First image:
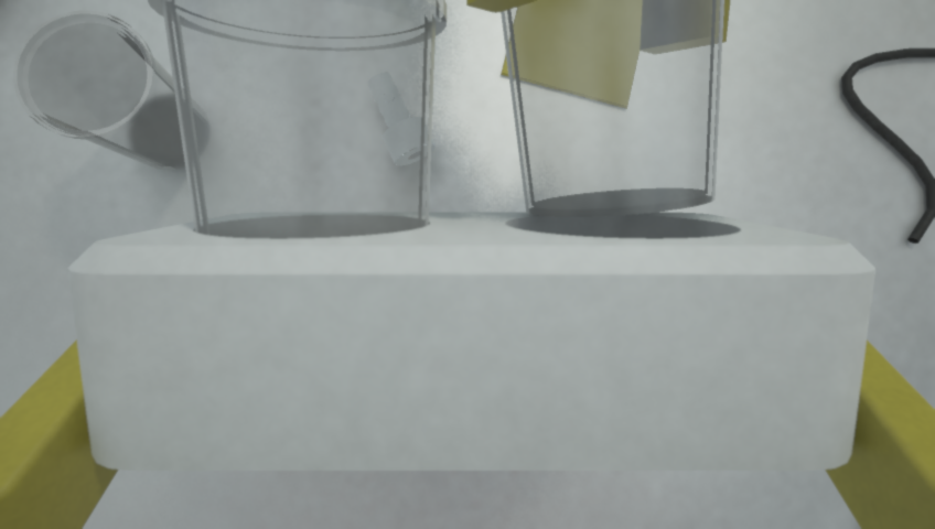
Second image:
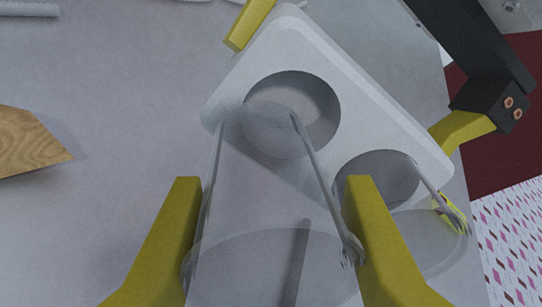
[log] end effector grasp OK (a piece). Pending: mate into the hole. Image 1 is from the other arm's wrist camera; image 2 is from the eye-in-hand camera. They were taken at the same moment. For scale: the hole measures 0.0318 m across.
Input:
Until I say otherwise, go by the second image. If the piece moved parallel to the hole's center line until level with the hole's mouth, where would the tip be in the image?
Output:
(260, 137)
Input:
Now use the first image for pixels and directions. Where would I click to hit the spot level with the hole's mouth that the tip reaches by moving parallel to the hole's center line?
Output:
(615, 216)
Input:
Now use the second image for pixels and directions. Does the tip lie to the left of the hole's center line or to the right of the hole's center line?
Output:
Left
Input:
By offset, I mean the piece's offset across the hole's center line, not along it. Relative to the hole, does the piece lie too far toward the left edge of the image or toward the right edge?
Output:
It lies too far toward the left edge.
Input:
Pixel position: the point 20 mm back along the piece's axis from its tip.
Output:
(264, 183)
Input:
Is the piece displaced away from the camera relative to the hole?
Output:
Yes
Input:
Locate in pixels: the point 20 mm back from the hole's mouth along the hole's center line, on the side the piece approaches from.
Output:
(294, 156)
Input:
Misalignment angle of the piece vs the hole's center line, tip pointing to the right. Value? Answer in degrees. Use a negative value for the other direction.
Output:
-5
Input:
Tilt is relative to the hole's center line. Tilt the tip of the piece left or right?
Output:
Right
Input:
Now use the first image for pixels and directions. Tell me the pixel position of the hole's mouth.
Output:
(616, 224)
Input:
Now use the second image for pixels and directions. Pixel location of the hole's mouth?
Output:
(290, 118)
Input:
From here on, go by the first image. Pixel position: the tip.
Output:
(616, 203)
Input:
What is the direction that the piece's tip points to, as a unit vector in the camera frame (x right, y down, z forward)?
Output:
[0.10, 0.98, 0.19]
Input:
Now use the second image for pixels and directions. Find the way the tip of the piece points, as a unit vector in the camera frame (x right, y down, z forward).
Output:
[-0.09, -0.60, 0.79]
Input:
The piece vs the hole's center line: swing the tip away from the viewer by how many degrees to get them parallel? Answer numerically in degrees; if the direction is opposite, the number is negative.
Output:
+3
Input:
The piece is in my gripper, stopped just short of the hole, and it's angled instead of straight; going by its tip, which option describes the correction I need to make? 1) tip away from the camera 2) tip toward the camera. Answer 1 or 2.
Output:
1
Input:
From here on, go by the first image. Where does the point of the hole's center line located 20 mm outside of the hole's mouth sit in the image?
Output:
(623, 77)
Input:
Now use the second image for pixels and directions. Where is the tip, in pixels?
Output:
(260, 140)
